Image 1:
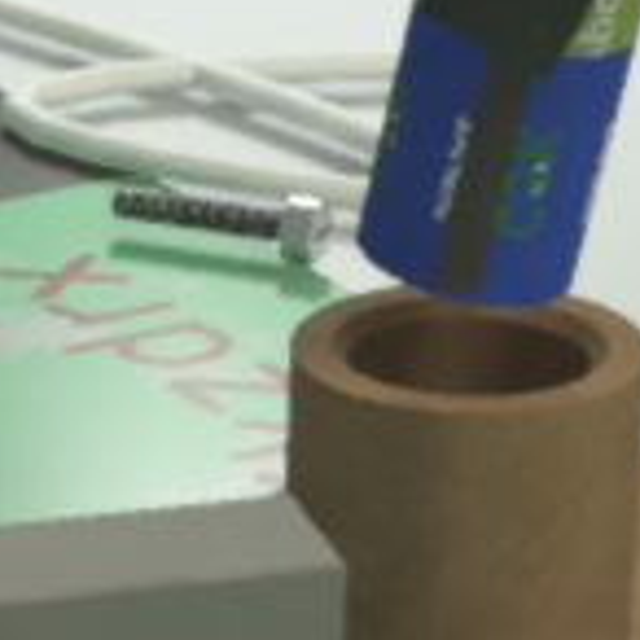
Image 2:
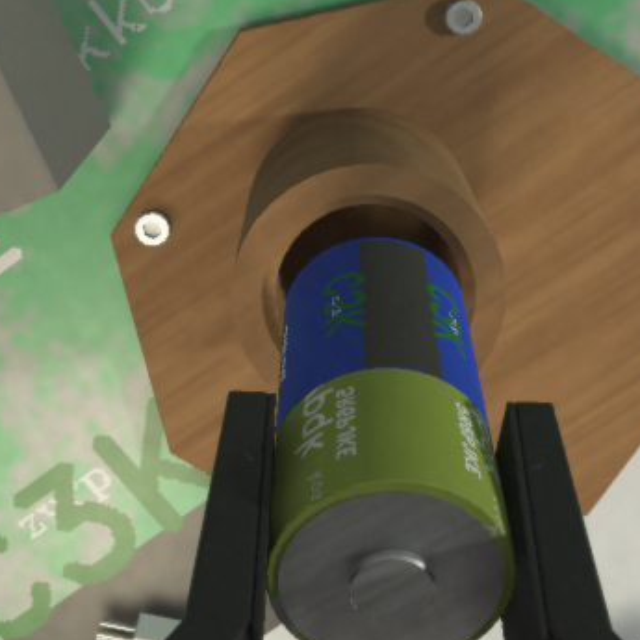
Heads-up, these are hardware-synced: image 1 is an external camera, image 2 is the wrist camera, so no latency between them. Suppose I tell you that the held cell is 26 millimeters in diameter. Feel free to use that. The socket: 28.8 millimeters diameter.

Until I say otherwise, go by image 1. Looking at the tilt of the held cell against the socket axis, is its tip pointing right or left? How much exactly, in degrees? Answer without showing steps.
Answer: 11° left
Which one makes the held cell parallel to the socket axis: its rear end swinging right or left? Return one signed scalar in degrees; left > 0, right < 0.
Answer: 11
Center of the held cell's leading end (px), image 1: (463, 262)
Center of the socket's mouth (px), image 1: (469, 344)
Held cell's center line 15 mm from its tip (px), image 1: (493, 142)
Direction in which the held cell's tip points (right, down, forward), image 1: [-0.15, 0.83, 0.54]
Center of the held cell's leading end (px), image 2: (374, 315)
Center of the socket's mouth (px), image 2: (369, 297)
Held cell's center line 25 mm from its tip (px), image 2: (381, 426)
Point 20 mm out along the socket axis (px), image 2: (375, 352)
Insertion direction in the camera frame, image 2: [-0.04, -0.23, 0.97]
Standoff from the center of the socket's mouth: 10 mm
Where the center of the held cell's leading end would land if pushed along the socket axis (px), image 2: (371, 289)
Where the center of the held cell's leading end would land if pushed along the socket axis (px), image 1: (458, 343)
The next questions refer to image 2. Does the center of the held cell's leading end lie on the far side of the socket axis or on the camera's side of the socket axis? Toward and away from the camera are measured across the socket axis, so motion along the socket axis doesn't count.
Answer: Camera's side
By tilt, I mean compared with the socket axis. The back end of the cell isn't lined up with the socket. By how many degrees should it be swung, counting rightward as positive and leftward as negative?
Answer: +2°
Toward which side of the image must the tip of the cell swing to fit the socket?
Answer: Left
